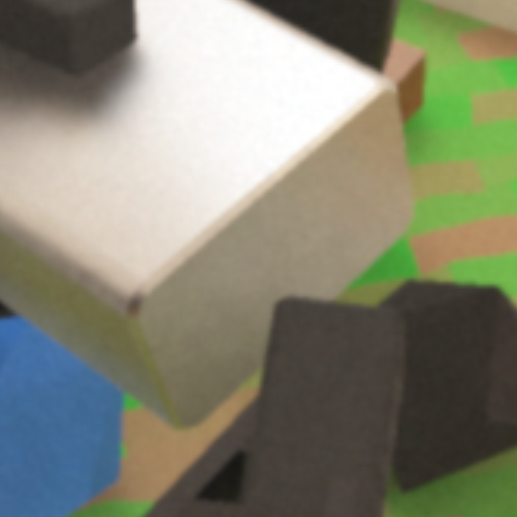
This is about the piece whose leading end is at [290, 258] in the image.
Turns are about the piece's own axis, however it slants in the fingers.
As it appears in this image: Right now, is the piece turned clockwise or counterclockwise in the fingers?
Counterclockwise
